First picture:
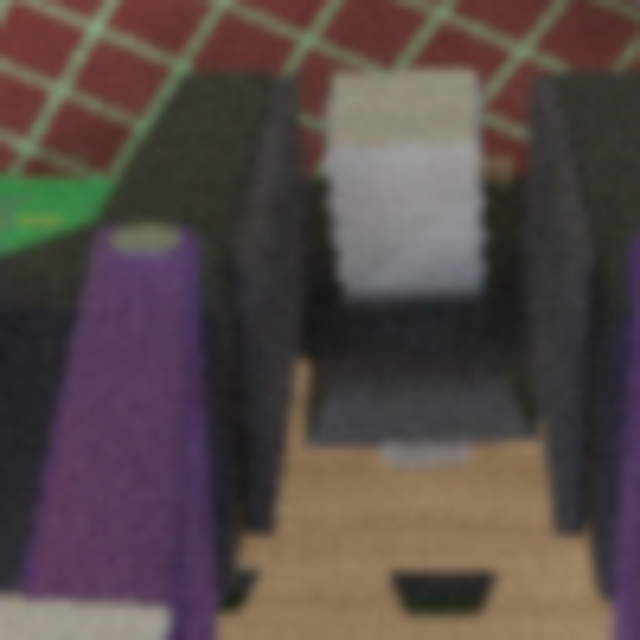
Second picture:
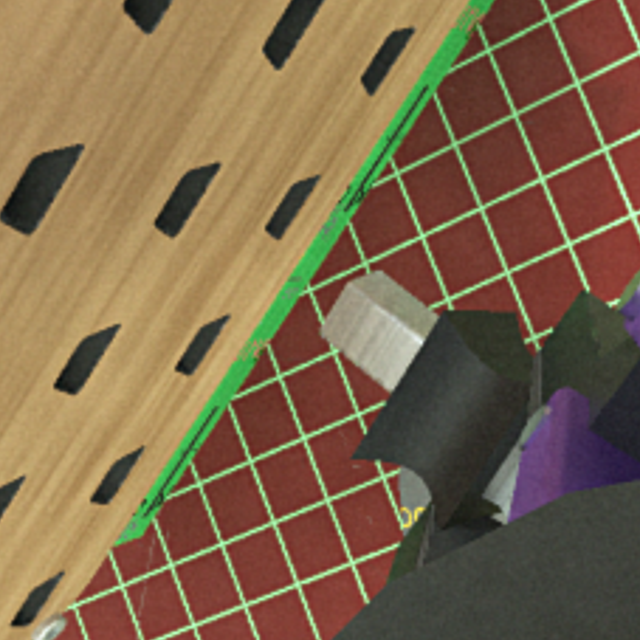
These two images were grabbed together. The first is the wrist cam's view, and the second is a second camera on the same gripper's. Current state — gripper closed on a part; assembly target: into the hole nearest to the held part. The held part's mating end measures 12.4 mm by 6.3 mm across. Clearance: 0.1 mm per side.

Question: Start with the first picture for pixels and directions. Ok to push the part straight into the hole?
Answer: Not yet. Tilt the part's back end 2° to the right and 5° away from the viewer, pivoting on its leading end. Shift the part 2 mm to the right and 3 mm toward the viewer. Then push it straight in.
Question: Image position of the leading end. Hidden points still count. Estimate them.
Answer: [426, 442]
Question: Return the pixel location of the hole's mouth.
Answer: [443, 593]
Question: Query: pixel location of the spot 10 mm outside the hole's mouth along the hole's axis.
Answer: [444, 548]
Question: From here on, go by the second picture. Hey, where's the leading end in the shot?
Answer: [345, 306]
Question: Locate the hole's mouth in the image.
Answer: [184, 199]
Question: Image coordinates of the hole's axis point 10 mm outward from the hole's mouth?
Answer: [236, 243]
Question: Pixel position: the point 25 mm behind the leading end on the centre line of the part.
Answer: [483, 419]
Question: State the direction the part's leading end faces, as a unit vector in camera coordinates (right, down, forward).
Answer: [-0.77, -0.57, 0.30]
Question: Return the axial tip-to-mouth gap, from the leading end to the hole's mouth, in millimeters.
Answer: 27 mm
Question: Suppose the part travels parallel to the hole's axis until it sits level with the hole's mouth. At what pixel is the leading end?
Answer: [204, 188]
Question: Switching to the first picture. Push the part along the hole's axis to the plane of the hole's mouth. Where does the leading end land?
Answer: [425, 574]
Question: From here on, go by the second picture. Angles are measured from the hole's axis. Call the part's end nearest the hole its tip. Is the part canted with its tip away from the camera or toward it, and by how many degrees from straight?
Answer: Tip away from the camera, 6°
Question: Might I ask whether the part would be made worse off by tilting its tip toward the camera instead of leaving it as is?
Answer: No
